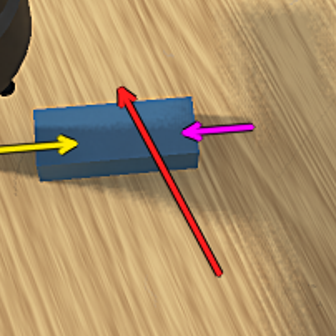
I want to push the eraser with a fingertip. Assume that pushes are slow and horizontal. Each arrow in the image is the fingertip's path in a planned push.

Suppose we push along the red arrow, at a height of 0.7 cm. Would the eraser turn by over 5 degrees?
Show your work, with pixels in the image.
The push goes from (219, 273) to (121, 90).
In the image, it goes mostly up.
The center of mass is at (115, 139).
The push's line passes right of the center of mass.
Pushing up, right of the center of mass, turns it counterclockwise.
Answer: Yes.
